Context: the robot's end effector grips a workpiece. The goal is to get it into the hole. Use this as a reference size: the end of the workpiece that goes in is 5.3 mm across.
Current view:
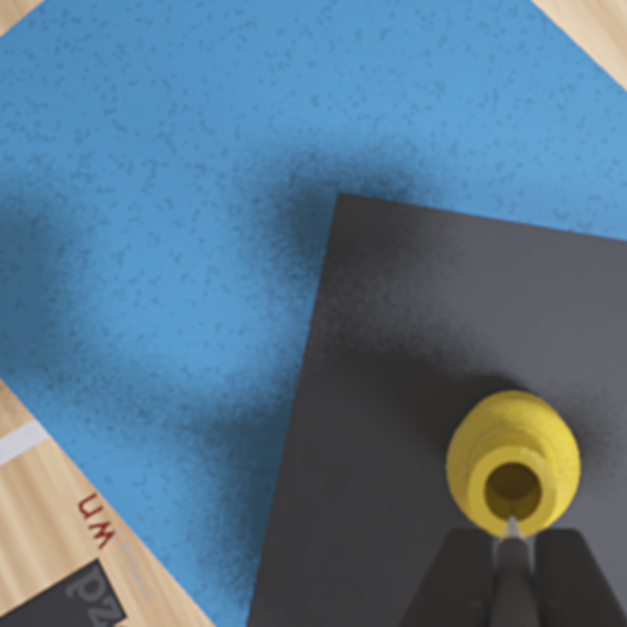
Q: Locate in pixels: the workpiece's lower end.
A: x=512, y=519

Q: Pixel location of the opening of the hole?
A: x=512, y=491

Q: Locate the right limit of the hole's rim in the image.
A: x=542, y=491

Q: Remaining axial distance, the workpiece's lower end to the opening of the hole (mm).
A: Unclear when looking along the axis: roughly 7 to 22 mm. A side view would help.

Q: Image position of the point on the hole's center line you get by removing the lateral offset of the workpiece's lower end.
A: x=512, y=503

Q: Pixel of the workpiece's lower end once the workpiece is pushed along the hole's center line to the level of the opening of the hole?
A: x=512, y=506

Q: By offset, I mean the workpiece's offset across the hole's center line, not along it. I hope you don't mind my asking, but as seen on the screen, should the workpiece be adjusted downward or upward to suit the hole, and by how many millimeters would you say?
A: Upward, 3 mm

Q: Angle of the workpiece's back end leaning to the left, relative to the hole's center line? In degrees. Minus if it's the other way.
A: 0
